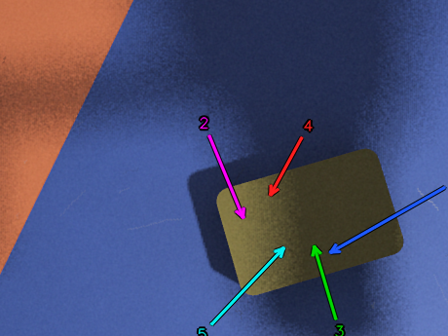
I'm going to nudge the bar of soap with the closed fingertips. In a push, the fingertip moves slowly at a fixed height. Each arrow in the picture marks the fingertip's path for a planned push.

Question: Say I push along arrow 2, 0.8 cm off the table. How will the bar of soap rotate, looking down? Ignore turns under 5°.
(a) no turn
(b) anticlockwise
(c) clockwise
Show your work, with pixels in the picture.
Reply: The push goes from (209, 136) to (243, 217).
In the picture, it goes mostly down.
The center of mass is at (307, 221).
The push's line passes left of the center of mass.
Pushing down, left of the center of mass, turns it counterclockwise.
Answer: b
